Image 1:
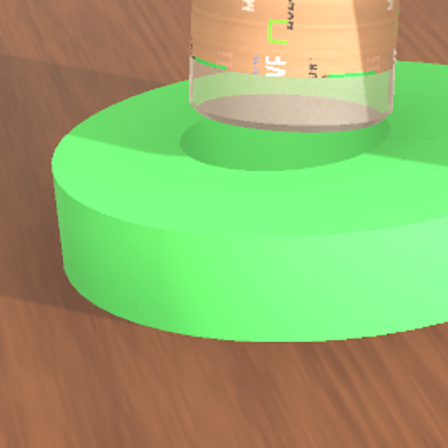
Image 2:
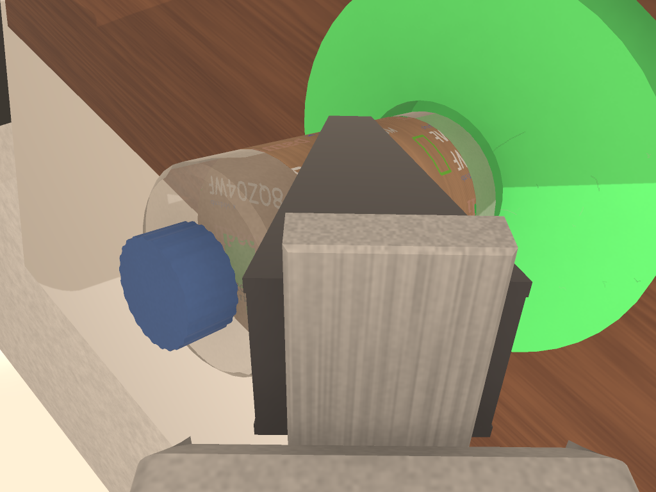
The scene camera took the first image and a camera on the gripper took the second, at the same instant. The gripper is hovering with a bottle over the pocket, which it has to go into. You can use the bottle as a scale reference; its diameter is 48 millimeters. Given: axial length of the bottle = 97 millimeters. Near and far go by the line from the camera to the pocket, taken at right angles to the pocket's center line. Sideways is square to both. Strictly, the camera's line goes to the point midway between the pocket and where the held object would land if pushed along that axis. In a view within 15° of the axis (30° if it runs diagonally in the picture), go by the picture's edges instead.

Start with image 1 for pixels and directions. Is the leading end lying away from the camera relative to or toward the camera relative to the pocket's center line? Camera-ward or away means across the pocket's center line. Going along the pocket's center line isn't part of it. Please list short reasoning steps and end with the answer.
Image 1: leading end at [290, 112], pocket at [284, 134]
Image 2: leading end at [427, 189], pocket at [429, 178]
Let g be the gap along the axis, d the offset away from image 1's camera, and s the offset to the right in image 1
s ≈ 1.7 mm
In image 1 it looks 5.0 mm out along the axis: 0.95 g + 0.32 d = 5.0
In image 2 it looks 2.4 mm across the axis (down is positive): -0.98 d - 0.19 s = 2.4
Solving: g = 6.2 mm, d = -2.8 mm
Final answer: Toward
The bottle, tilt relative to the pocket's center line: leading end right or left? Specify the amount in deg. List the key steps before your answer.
Leading end at [290, 112]
20 mm back along its center line: [294, 27]
If it were straight, that would be at [284, 30]
The difference has a component of 9.9 px right
At about 4.31 px/mm, that's 9.9 / 4.31 = 2.3 mm
Its rear end leans asin(2.3 / 20) = 7° that way, so its leading end points left
Final answer: Left, 7 deg
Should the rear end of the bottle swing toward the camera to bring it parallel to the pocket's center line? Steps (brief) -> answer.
Leading end at [290, 112]
20 mm back along its center line: [294, 27]
If it were straight, that would be at [284, 30]
The difference has a component of 2.9 px away from the camera
At about 1.22 px/mm, that's 2.9 / 1.22 = 2.4 mm
Its rear end leans asin(2.4 / 20) = 7° that way, so its leading end points toward the camera
Final answer: Yes
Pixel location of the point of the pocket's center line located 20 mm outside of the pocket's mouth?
[278, 53]
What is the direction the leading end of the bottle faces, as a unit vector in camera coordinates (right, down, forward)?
[-0.05, 0.95, 0.32]
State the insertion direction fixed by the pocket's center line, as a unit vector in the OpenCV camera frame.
[0.06, 0.90, 0.43]
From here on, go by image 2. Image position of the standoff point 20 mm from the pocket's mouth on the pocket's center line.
[392, 203]
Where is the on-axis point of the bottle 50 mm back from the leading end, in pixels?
[315, 232]
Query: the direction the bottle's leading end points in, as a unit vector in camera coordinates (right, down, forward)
[0.67, -0.28, 0.69]
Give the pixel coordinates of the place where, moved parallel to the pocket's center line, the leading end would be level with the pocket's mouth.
[438, 182]
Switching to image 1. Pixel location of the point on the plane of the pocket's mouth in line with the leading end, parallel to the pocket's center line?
[292, 137]
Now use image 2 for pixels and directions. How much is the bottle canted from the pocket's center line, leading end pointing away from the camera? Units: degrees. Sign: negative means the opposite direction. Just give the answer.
+5
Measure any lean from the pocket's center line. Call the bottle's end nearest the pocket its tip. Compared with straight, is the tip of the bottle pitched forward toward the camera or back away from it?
The tip is pitched back away from the camera.
